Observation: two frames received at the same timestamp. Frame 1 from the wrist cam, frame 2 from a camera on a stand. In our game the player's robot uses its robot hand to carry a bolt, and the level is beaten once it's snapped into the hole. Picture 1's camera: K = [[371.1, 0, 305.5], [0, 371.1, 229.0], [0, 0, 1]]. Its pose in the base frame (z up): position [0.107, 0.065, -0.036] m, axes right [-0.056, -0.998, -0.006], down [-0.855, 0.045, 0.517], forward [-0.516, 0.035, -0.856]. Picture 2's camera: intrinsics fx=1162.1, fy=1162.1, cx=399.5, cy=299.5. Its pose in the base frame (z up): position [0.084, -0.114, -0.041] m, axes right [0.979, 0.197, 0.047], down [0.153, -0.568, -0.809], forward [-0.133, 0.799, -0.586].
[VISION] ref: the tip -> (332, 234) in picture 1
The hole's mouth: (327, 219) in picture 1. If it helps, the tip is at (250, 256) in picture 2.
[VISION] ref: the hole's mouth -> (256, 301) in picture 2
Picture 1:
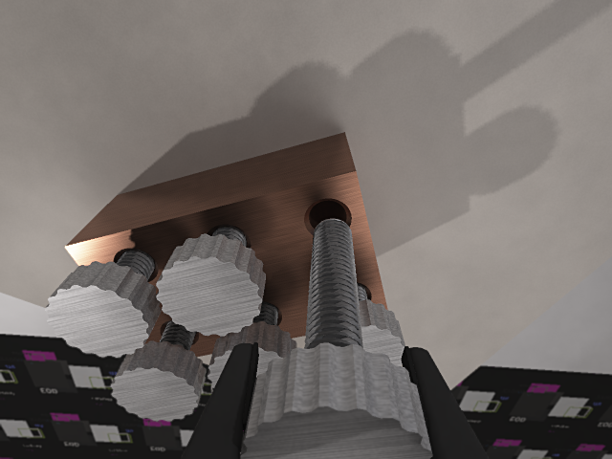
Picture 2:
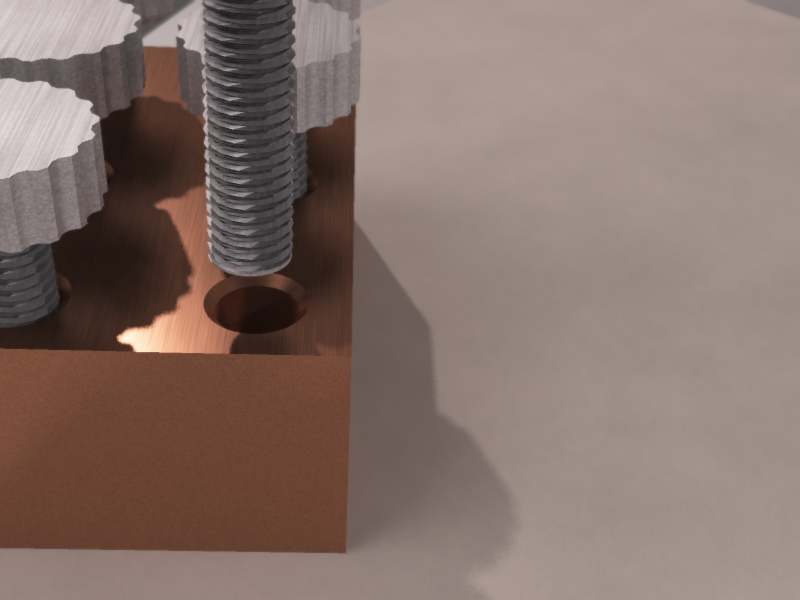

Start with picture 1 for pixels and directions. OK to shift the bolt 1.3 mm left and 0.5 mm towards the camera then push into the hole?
Not yet. Swing the bolt's rear end 3° right, pivoting on its tip. Then make that move, and push it straight in.
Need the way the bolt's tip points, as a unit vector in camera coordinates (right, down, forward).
[0.05, -0.52, 0.86]
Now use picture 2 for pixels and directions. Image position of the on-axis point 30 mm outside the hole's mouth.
(252, 166)
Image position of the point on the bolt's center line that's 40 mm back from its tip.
(248, 53)
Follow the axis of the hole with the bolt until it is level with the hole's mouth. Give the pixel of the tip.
(252, 305)
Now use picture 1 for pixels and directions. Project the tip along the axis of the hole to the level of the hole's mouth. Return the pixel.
(331, 220)
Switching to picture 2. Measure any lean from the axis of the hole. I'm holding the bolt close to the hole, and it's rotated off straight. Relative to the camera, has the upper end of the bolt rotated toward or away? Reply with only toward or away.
away
